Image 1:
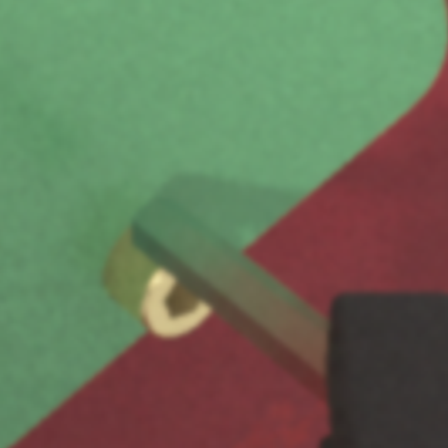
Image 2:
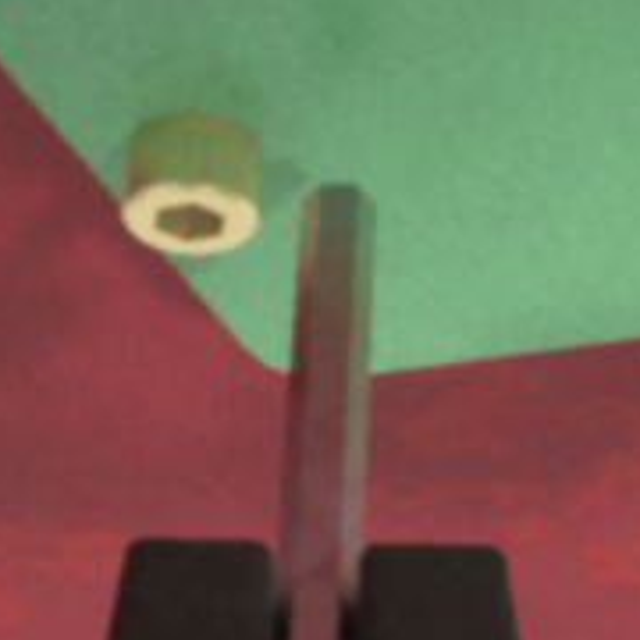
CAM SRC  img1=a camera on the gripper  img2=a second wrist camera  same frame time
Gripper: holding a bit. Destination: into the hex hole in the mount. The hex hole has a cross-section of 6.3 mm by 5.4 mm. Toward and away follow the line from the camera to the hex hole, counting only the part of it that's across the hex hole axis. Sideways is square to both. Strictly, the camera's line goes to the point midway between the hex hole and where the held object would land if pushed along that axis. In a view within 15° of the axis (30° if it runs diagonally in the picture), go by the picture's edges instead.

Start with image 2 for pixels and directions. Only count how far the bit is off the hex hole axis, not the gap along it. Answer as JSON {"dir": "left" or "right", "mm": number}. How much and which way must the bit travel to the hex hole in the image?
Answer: {"dir": "left", "mm": 11.4}
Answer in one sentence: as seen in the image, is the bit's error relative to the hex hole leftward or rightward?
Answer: Its error is rightward.
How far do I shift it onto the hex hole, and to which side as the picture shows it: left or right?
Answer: 11.4 mm to the left
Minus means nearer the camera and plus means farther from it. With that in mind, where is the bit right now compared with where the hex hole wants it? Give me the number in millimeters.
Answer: -5.3 mm
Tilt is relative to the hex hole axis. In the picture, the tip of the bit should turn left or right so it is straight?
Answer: left
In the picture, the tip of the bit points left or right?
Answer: right
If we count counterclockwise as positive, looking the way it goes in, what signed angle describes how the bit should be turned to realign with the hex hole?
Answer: 20°
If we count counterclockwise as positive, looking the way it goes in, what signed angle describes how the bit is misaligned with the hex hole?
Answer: -20°
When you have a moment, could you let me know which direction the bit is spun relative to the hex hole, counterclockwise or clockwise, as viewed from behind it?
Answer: Clockwise
